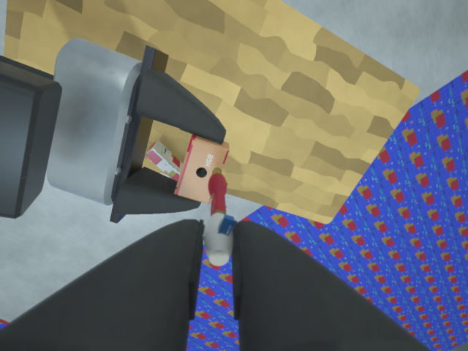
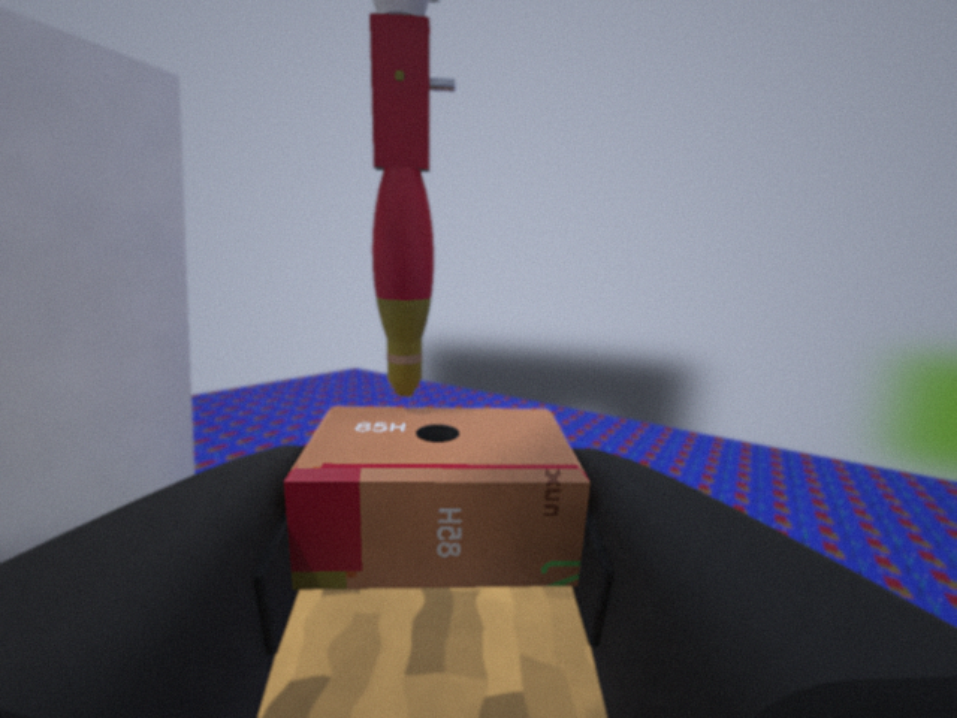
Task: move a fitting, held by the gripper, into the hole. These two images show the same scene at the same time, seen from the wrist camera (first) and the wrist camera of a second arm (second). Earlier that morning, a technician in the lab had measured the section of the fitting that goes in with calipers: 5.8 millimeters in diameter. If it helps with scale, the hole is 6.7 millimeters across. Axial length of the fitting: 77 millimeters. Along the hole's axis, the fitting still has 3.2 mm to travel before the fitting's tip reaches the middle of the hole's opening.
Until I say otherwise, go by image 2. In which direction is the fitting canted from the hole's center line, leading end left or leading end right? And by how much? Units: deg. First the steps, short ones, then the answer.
Leading end at [405, 394]
50 mm back along its center line: [401, 62]
If it were straight, that would be at [404, 60]
The difference has a component of 4.1 px left
At about 7.15 px/mm, that's 4.1 / 7.15 = 0.6 mm
Its tail end leans asin(0.6 / 50) = 1° that way, so its leading end points right
Answer: Right, 1 degree
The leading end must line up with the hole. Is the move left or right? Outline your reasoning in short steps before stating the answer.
Leading end at [405, 394], hole at [437, 432]
Gap along the axis ≈ 3.2 mm
Pushed straight in, it lands at [405, 411]
Its miss has a component of 32.7 px left
Scale that way ≈ 6.16 px/mm
Offset = 32.7 / 6.16 = 5.3 mm
Answer: Right
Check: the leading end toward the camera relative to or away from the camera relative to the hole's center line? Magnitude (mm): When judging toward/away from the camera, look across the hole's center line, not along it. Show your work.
Image 2: leading end at [405, 394], hole at [437, 432]
Image 1: leading end at [217, 170], hole at [201, 172]
Let g be the gap along the axis, d the offset away from image 2's camera, and s the offset to the right in image 2
s ≈ -5.3 mm
In image 2 it looks 6.5 mm out along the axis: 0.91 g + 0.42 d + 0.02 s = 6.5
In image 1 it looks 8.9 mm across the axis (right is positive): 1.0 d - 0.05 s = 8.9
Solving: g = 3.3 mm, d = 8.6 mm
Answer: Away, 8.6 mm
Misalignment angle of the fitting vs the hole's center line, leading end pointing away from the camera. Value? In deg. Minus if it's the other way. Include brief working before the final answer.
Leading end at [405, 394]
50 mm back along its center line: [401, 62]
If it were straight, that would be at [404, 60]
The difference has a component of 2.8 px away from the camera
At about 2.29 px/mm, that's 2.8 / 2.29 = 1.2 mm
Its tail end leans asin(1.2 / 50) = 1° that way, so its leading end points toward the camera
Answer: -1
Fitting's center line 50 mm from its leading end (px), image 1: [218, 212]
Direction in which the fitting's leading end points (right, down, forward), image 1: [-0.08, -0.37, 0.93]
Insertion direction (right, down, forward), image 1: [-0.05, -0.37, 0.93]
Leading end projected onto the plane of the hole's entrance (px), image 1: [217, 168]
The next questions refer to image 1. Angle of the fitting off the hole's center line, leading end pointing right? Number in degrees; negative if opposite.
-1
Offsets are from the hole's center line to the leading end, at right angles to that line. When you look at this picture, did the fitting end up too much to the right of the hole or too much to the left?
right
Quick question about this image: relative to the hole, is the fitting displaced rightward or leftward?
It's displaced rightward.
